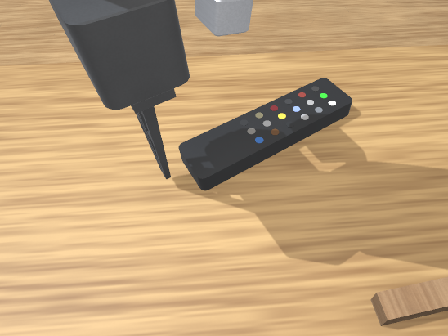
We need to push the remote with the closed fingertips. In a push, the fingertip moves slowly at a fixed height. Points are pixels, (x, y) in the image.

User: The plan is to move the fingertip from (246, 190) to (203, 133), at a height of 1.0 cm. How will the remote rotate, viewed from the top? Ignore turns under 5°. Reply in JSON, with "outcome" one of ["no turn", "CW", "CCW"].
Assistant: {"outcome": "CW"}
